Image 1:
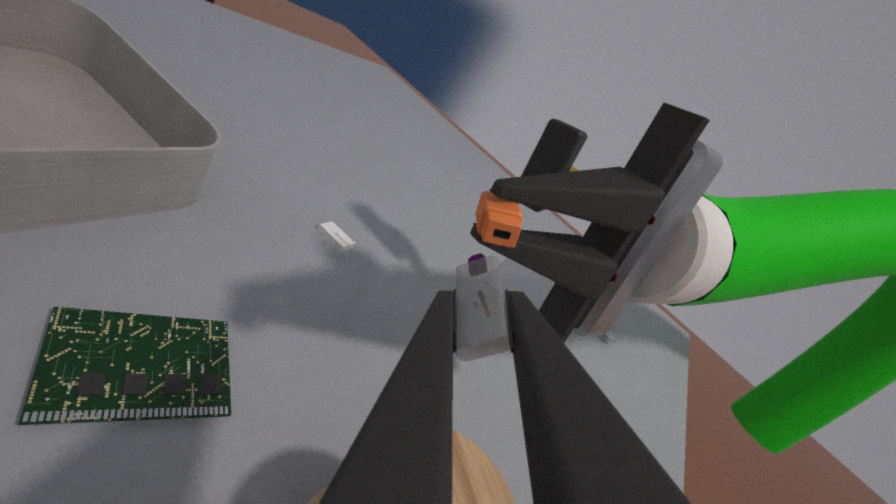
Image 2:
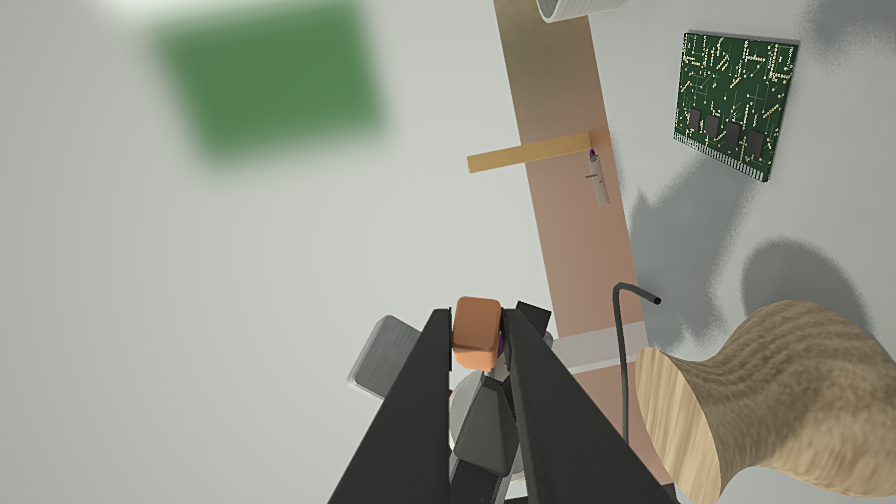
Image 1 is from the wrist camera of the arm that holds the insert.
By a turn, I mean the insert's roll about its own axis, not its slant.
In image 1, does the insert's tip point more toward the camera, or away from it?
away
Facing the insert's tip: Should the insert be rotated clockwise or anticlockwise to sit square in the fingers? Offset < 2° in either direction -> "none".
anticlockwise
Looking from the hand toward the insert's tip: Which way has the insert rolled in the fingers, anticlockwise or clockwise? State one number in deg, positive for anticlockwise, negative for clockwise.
20
